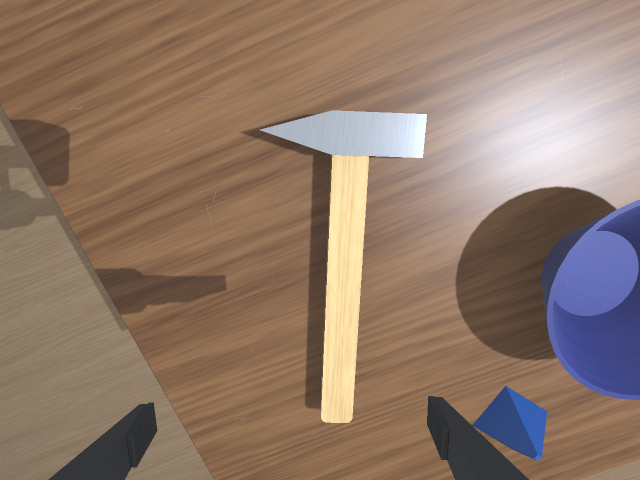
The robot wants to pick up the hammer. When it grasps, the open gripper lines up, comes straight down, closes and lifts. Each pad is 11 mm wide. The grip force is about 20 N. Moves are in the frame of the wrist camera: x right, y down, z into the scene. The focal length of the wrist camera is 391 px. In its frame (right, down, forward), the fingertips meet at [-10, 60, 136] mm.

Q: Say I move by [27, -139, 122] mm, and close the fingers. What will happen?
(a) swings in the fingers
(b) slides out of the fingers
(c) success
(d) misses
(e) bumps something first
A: e

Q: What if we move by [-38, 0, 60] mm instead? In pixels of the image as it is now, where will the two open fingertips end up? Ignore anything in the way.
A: [129, 362] and [317, 357]

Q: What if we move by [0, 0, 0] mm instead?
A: [154, 416] and [425, 409]

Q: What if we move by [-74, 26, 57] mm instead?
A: [55, 417] and [246, 412]

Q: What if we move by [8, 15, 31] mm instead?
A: [205, 419] and [426, 414]
